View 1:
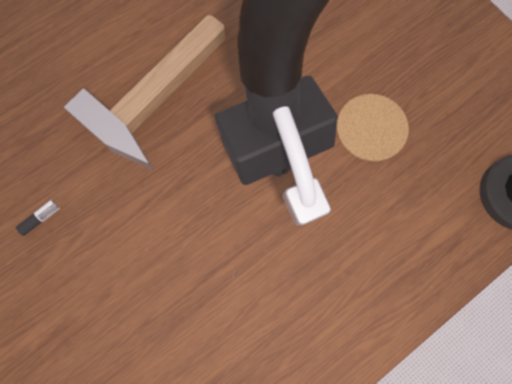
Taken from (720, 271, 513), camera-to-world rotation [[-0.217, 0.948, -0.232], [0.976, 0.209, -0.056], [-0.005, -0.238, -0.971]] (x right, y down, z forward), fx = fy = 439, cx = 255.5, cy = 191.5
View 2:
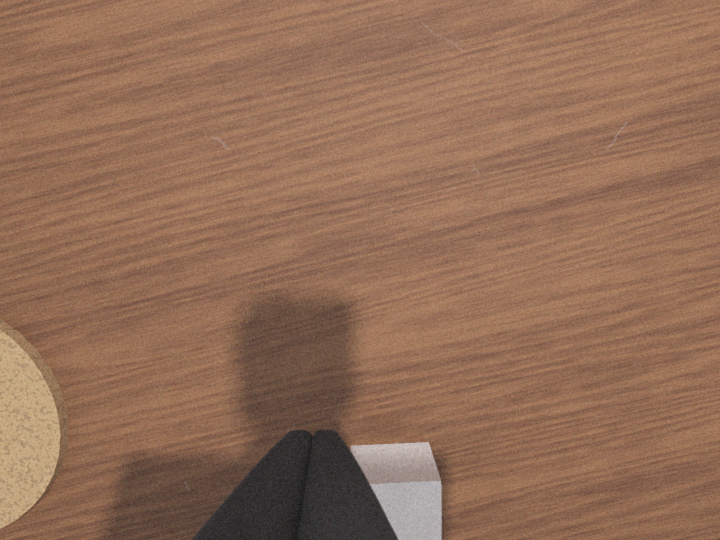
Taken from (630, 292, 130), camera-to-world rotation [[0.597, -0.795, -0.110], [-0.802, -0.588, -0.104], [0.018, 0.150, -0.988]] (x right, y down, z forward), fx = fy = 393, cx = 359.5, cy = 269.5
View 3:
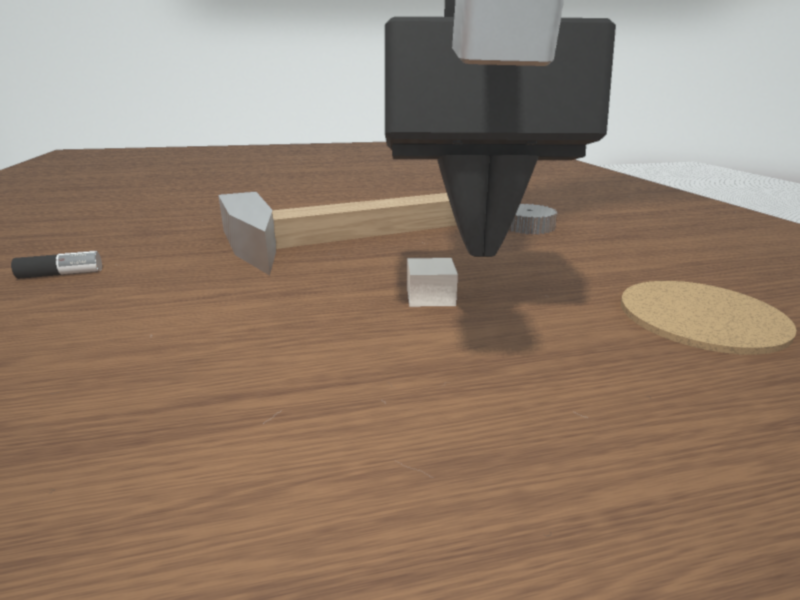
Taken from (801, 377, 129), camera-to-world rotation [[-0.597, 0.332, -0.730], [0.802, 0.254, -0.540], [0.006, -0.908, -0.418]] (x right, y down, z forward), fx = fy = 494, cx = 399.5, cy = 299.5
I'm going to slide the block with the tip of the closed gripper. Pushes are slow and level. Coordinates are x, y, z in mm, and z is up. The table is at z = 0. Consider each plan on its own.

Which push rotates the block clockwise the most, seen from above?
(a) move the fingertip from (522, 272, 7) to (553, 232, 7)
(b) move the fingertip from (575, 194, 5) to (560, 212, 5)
(b)

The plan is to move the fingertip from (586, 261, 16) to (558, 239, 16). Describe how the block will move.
It slides, and turns counterclockwise by about 25° (seen from above).

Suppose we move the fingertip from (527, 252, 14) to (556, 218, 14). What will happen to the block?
It slides, and turns counterclockwise by about 40° (seen from above).

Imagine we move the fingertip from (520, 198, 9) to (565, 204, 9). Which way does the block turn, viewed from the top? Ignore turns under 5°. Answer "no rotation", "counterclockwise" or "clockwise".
counterclockwise

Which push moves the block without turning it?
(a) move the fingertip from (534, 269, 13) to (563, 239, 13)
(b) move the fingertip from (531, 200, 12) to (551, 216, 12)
(b)
